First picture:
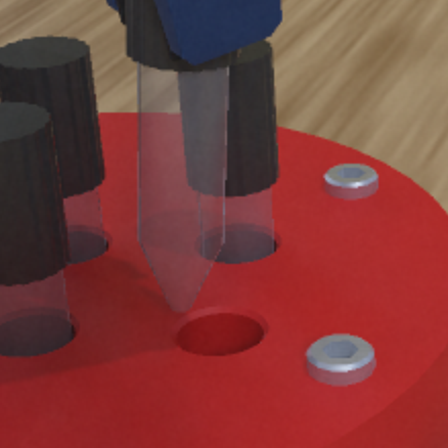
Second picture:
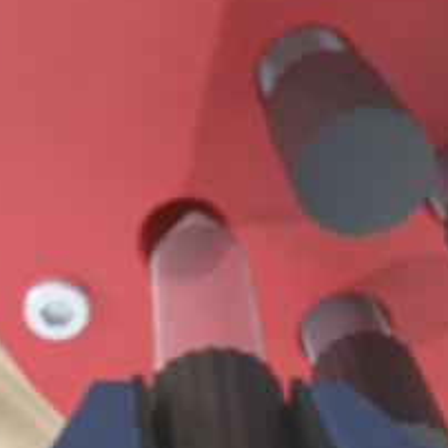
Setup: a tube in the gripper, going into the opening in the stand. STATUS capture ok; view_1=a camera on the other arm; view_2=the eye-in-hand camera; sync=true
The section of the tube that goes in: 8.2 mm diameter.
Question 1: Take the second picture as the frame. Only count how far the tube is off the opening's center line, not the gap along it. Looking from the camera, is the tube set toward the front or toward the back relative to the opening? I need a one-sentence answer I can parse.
It is set toward the front.
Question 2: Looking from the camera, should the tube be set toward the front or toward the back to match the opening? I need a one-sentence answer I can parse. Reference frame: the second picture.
It should be set toward the back.
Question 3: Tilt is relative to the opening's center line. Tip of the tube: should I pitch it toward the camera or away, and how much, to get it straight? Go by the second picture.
Away, 5°
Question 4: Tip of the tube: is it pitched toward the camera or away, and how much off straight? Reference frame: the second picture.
Toward, 5°
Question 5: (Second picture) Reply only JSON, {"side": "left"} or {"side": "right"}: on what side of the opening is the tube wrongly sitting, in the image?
{"side": "right"}
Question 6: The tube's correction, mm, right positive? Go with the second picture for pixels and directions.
-1 mm
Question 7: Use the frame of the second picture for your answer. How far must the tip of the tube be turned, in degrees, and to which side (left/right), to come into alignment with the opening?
3 degrees, left
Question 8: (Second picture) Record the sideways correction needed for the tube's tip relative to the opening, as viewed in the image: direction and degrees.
Left, 3°
